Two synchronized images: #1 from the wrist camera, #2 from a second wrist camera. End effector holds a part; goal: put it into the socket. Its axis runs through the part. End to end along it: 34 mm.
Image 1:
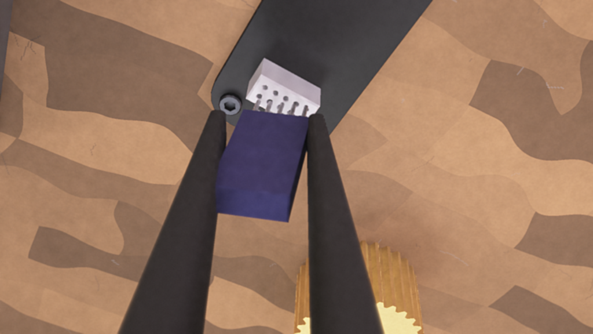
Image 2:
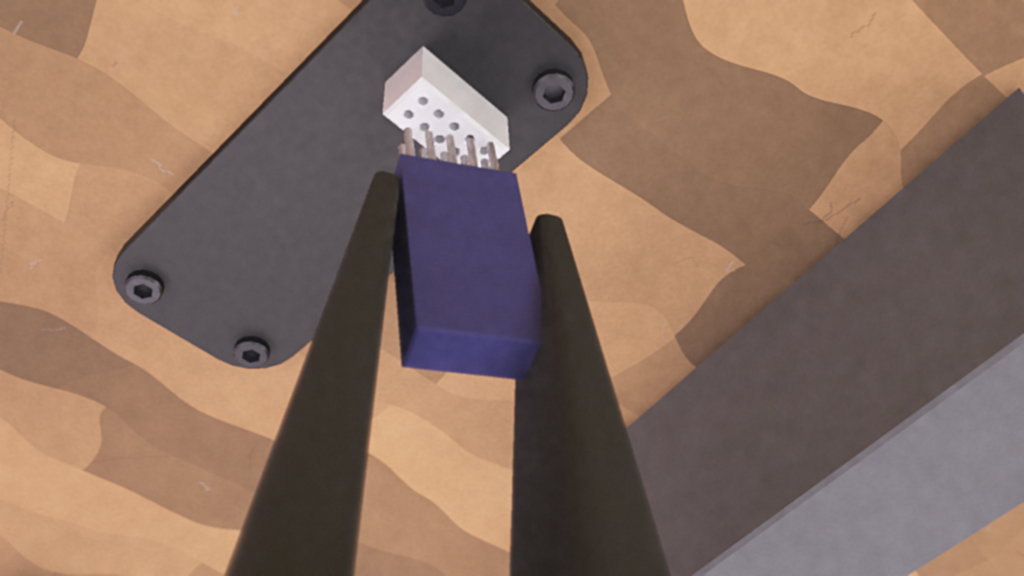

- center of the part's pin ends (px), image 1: (282, 109)
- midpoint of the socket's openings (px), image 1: (282, 103)
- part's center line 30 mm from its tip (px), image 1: (253, 191)
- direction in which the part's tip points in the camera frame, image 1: [0.15, -0.56, 0.82]
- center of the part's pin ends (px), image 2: (446, 145)
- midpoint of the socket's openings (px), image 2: (447, 133)
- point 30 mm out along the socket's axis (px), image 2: (446, 296)
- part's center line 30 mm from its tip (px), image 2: (472, 329)
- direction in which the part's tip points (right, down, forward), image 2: [-0.13, -0.71, 0.69]
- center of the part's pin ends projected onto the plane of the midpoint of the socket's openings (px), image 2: (446, 134)
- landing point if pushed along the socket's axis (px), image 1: (282, 103)
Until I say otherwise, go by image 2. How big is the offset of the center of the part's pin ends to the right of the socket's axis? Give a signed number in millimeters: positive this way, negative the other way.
0.0
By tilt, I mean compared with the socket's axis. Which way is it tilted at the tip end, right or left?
left
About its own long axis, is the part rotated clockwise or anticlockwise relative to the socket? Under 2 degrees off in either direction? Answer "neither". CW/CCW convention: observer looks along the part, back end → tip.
anticlockwise
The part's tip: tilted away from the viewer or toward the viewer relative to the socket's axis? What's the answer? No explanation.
toward
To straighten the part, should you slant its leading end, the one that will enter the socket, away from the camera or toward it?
away
